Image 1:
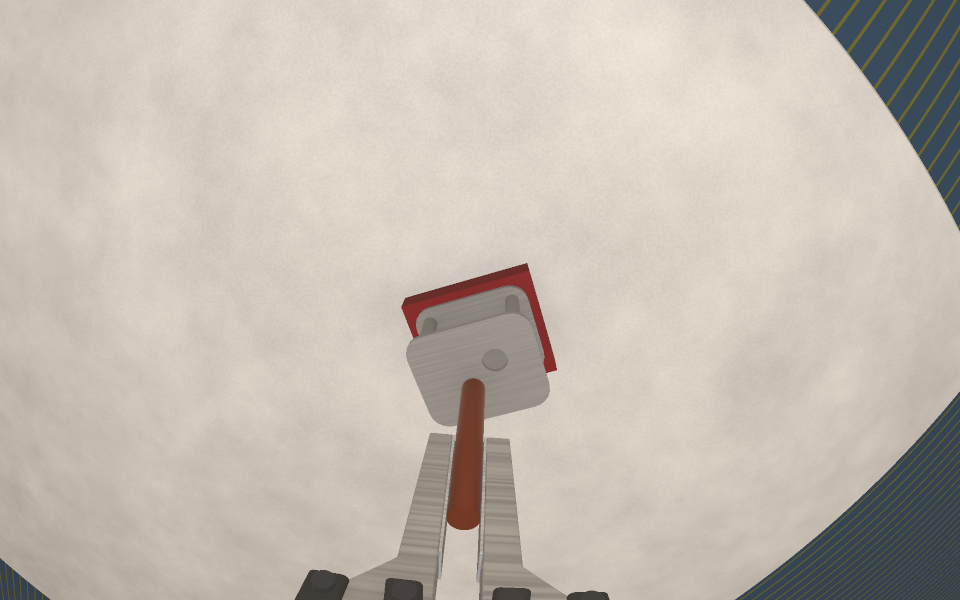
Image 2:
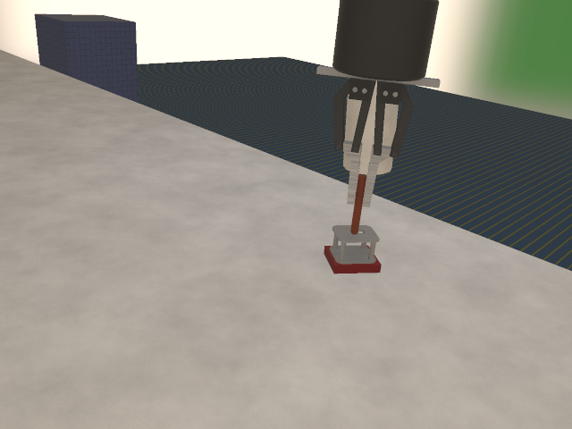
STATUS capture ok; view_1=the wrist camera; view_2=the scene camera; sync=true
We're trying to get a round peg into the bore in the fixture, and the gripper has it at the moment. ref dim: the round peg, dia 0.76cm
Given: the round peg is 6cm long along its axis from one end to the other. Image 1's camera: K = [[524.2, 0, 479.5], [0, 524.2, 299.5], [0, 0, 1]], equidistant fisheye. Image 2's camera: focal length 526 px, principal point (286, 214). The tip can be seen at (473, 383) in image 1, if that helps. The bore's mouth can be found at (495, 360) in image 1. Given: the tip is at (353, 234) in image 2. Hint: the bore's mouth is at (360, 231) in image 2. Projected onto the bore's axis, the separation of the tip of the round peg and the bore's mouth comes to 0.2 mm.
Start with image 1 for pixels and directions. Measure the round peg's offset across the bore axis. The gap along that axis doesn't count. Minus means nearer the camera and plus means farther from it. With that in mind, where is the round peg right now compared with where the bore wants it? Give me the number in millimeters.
+8.8 mm
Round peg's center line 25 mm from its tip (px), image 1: (470, 430)
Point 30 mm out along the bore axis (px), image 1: (494, 414)
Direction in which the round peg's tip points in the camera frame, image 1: [0.03, -0.37, 0.93]
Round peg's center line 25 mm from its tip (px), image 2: (357, 210)
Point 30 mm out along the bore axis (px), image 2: (365, 203)
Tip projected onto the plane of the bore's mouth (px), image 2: (353, 234)
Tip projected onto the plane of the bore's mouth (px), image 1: (473, 383)
